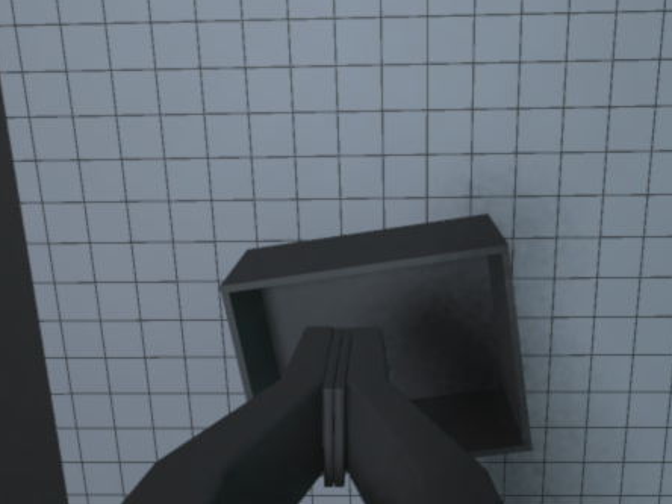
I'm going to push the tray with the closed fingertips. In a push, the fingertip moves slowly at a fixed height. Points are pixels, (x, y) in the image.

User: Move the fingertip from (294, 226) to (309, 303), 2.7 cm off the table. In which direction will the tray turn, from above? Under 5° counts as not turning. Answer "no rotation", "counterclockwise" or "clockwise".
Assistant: counterclockwise
